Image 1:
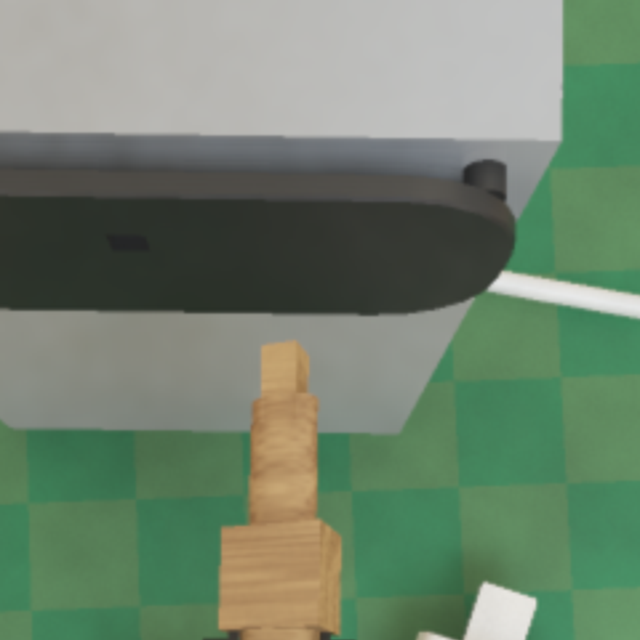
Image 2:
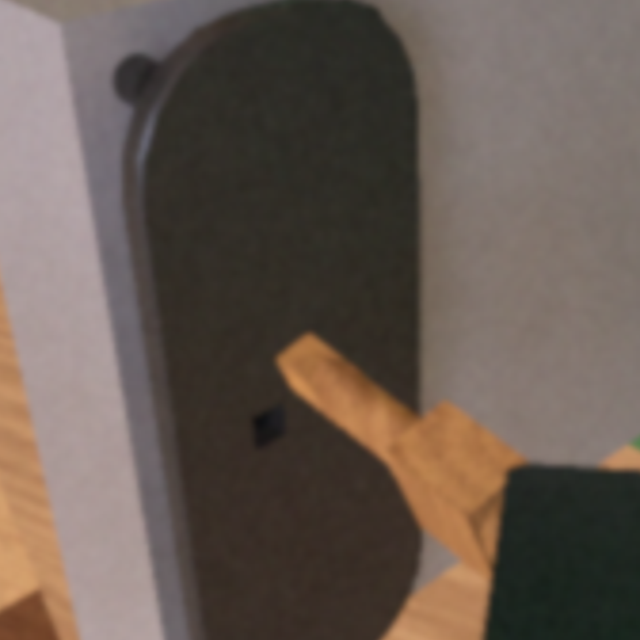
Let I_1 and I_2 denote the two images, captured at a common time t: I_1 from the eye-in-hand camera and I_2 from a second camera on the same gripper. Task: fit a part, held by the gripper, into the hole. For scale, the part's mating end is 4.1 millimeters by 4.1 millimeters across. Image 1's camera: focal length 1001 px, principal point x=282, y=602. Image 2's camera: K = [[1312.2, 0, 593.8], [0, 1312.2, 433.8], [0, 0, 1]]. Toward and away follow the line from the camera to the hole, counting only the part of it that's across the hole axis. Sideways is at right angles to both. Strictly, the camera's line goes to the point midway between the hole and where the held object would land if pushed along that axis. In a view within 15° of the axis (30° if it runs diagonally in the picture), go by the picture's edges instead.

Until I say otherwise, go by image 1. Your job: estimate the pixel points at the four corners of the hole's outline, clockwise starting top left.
x=105, y=235, x=145, y=235, x=150, y=251, x=112, y=250
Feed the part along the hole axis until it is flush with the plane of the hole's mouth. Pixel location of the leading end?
x=287, y=221
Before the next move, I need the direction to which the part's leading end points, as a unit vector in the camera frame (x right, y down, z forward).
[0.02, -0.98, 0.19]
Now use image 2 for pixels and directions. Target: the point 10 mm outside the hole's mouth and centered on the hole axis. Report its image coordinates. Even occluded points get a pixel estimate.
x=328, y=463
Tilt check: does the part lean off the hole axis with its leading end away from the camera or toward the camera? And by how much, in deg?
away, 5.2°
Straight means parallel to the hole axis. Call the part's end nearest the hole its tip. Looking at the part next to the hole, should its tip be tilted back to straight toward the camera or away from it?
Its tip should be tilted back toward the camera.
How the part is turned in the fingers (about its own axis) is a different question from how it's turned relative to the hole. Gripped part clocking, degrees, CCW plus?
+21.0°
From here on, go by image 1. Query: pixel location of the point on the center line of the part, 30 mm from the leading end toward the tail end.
x=280, y=610
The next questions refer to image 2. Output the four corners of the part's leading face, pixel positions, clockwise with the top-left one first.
x=275, y=358, x=308, y=332, x=323, y=360, x=290, y=386
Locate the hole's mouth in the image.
x=269, y=426
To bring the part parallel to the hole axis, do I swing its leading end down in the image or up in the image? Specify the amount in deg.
down, 6.2°
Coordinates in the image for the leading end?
x=299, y=359
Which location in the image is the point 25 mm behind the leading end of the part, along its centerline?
x=459, y=485
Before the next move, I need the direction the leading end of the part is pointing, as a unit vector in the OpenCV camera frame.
[-0.68, -0.47, 0.56]
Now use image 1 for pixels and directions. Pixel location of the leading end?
x=285, y=349
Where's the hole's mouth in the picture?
x=128, y=243
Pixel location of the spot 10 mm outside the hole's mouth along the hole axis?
x=126, y=325
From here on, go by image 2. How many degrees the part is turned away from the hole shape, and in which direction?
21.0° counterclockwise
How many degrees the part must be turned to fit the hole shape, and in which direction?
21.0° clockwise
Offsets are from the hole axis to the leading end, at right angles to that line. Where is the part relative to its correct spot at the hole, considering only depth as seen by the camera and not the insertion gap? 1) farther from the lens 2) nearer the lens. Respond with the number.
2
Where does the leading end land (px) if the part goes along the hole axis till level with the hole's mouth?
x=203, y=304
